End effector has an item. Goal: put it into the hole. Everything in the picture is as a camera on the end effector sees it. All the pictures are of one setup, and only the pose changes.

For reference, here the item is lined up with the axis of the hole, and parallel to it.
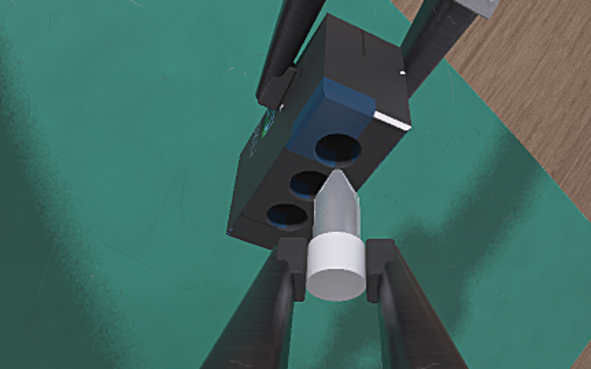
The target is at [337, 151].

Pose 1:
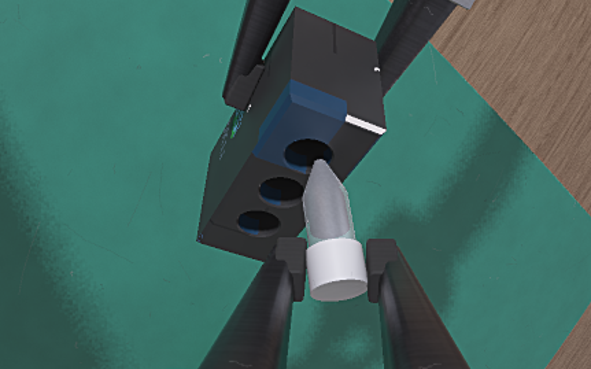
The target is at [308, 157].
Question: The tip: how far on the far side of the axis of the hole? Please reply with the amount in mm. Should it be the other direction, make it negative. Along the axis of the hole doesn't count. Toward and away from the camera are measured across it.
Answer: +1

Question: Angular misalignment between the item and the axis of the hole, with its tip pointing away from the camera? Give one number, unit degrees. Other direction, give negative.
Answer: -9

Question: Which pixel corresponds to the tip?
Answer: [319, 162]

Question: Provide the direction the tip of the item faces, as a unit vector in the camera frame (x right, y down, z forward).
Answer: [-0.15, -0.78, 0.61]

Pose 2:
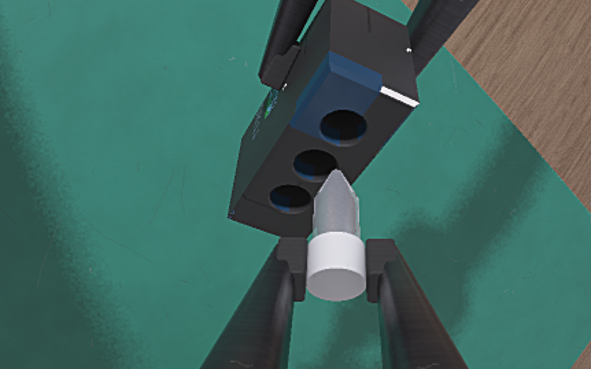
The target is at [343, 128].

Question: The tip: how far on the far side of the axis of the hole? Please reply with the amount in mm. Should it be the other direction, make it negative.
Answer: +9

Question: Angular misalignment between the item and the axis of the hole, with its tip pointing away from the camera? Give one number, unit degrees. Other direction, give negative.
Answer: +1

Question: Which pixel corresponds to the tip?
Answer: [336, 173]

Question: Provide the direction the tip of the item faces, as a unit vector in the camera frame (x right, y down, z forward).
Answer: [-0.01, -0.63, 0.78]
